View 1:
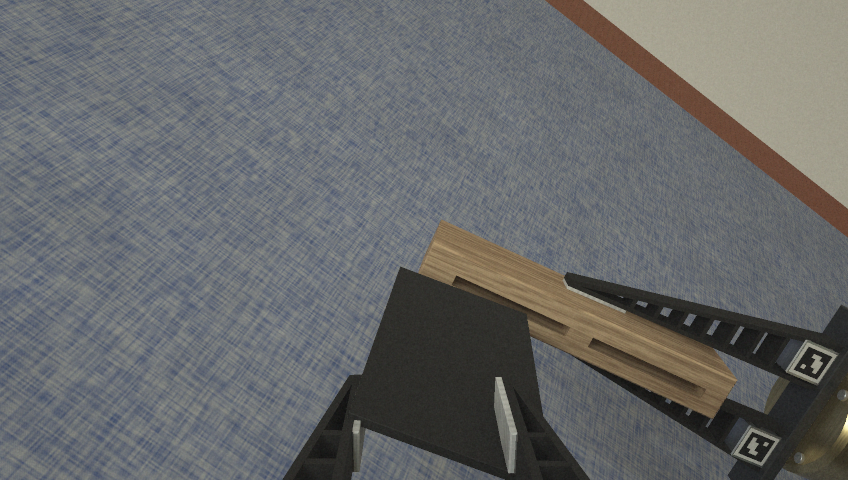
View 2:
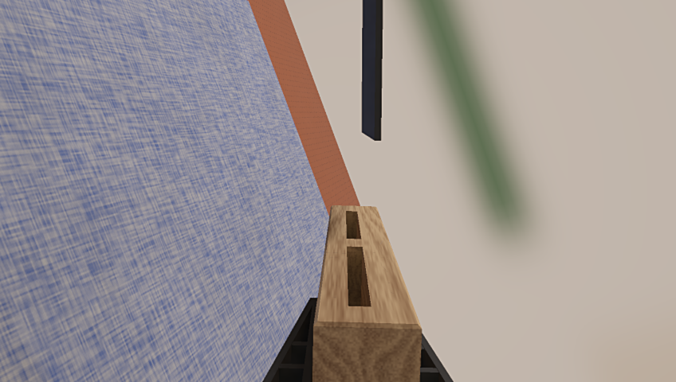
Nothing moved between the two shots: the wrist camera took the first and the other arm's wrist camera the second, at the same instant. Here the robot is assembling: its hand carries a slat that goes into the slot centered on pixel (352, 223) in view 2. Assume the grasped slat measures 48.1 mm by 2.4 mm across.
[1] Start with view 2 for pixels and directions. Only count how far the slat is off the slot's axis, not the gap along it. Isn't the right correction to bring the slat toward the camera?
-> Yes

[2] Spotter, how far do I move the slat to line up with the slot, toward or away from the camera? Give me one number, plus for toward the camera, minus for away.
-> +23.0 mm

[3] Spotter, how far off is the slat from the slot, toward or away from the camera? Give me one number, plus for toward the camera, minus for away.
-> -23.0 mm

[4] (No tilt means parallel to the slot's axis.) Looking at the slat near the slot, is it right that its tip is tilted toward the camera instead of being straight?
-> No

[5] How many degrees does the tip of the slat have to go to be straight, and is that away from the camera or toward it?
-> 2°, toward the camera

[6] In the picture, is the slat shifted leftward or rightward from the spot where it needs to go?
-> It's shifted rightward.

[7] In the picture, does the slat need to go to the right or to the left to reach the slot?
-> It needs to go to the left.

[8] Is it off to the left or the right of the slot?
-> right
